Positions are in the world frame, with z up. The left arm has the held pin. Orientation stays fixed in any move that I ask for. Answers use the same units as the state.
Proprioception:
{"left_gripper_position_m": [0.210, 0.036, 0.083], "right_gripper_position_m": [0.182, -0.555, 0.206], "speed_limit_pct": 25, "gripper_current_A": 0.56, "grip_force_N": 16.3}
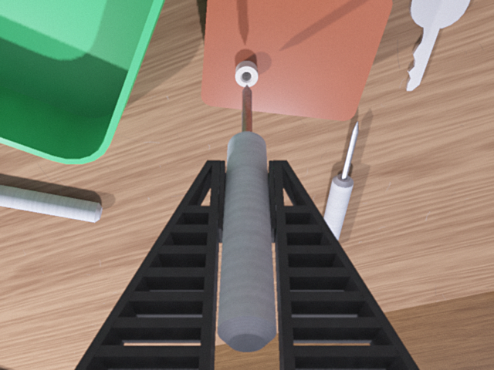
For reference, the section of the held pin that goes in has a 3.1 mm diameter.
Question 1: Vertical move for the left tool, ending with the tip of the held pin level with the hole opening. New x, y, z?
[0.210, 0.036, 0.078]
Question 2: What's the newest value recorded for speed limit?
25%
